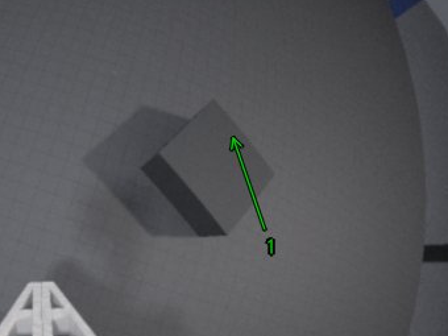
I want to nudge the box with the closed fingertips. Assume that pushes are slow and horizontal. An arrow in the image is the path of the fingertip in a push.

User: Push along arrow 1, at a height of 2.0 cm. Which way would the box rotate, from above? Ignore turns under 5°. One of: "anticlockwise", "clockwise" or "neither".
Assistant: anticlockwise

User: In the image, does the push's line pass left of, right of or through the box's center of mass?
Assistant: Right of it

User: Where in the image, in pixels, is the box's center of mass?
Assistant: [208, 170]

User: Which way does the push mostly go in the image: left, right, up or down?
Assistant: up

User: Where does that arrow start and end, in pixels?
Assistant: From [264, 229] to [233, 138]
